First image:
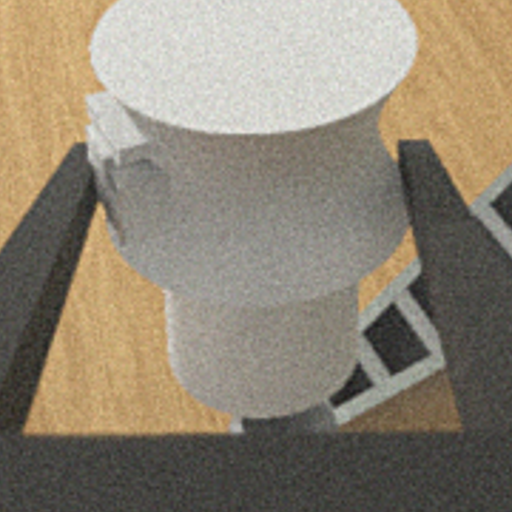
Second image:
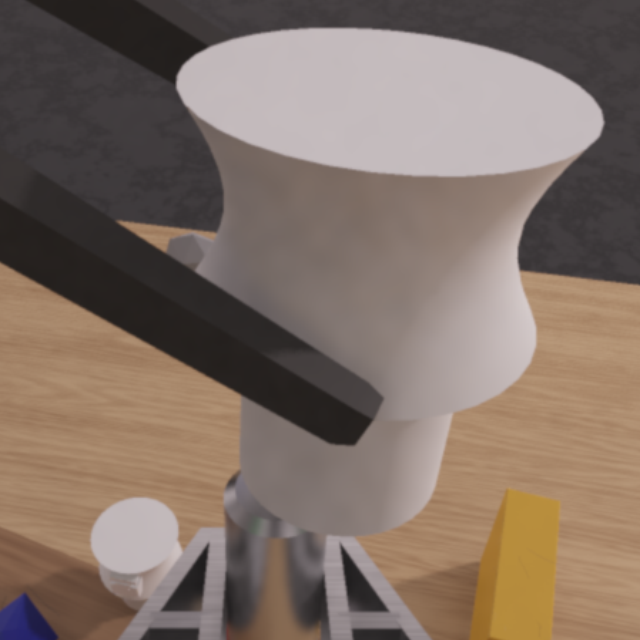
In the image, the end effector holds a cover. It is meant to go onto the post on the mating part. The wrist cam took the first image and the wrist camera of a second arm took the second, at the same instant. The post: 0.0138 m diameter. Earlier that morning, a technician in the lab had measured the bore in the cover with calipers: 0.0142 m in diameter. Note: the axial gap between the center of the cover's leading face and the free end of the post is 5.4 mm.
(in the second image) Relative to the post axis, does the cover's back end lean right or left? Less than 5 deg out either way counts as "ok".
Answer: ok

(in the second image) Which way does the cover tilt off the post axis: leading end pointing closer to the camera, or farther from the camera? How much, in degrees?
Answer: 0.5 deg closer

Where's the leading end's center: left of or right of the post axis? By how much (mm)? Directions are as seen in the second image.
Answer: 7 mm right

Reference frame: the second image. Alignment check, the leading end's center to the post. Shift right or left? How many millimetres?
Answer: 7 mm left
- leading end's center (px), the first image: x=263, y=347
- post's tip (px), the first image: x=283, y=420
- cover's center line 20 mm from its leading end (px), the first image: x=259, y=223
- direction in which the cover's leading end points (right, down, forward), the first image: [0.02, 0.89, 0.46]
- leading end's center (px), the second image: x=337, y=461
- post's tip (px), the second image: x=277, y=488
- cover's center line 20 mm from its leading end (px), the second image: x=354, y=330
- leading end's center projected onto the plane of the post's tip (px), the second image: x=334, y=491
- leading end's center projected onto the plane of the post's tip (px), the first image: x=264, y=378
